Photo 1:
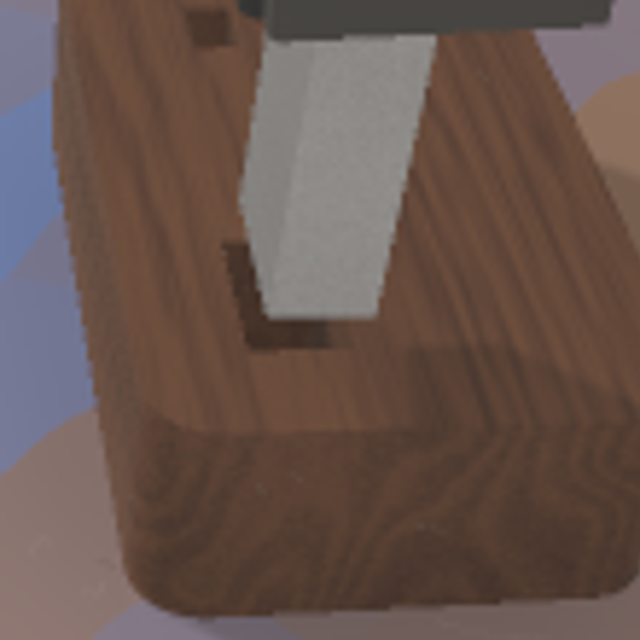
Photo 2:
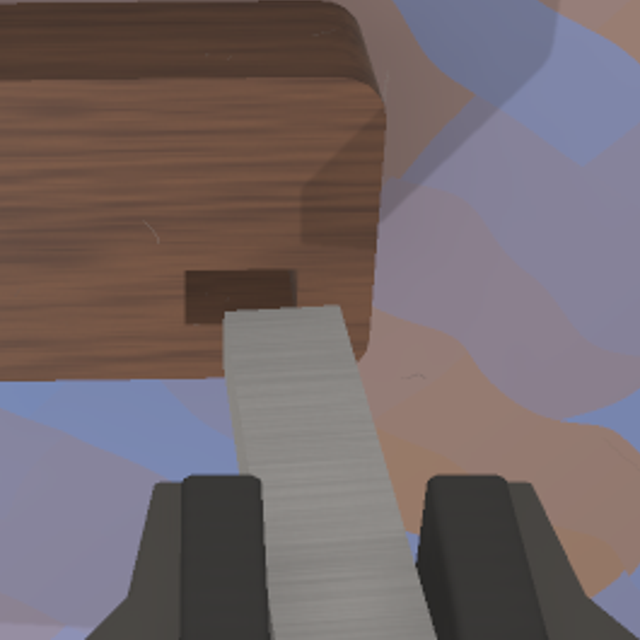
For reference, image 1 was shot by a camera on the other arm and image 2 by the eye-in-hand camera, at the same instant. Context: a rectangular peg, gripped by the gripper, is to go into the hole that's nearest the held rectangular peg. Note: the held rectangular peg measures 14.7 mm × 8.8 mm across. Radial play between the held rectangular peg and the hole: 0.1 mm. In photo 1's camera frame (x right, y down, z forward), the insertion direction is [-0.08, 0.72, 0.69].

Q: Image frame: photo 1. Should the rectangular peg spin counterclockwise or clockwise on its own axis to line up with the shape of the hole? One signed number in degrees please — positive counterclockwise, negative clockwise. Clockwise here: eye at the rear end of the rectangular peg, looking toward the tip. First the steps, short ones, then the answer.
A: Across its tip, its midline runs from (252, 257) to (357, 257)
Matched to the hole, that would run from (252, 257) to (357, 257)
So it's rolled about 0°
Answer: 0
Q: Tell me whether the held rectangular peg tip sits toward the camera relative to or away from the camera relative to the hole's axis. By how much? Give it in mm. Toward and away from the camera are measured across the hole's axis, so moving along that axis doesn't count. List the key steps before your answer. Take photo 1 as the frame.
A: Photo 1: tip at (305, 257), hole at (286, 293)
Photo 2: tip at (281, 336), hole at (241, 297)
Let g be the gap along the axis, d the offset away from photo 1's camera, and s the offset to the right in photo 1
s ≈ 1.2 mm
In photo 1 it looks 3.2 mm out along the axis: 0.79 g + 0.61 d = 3.2
In photo 2 it looks 4.7 mm across the axis (right is positive): -0.94 d + 0.33 s = 4.7
Solving: g = 7.6 mm, d = -4.6 mm
Answer: Toward, 4.6 mm
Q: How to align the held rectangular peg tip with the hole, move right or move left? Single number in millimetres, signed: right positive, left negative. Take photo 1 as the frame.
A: -1.2
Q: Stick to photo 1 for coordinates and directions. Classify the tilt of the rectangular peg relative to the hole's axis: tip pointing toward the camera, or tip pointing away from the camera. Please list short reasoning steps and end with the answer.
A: If it were straight, the rectangular peg would be seen about 53° from end-on
It's seen about 50° from end-on
Its rear end leans 53 - 50 = 3° toward the camera, so its tip points away from the camera
Answer: Away
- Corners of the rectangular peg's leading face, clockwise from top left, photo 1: (239, 200), (341, 200), (375, 317), (267, 318)
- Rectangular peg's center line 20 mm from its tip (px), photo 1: (343, 60)
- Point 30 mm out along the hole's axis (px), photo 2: (255, 477)
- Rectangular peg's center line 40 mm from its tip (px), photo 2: (340, 612)
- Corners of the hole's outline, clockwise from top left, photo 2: (184, 270), (298, 269), (296, 323), (185, 325)
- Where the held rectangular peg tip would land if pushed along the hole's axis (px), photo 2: (276, 296)
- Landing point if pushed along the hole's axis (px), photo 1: (295, 328)
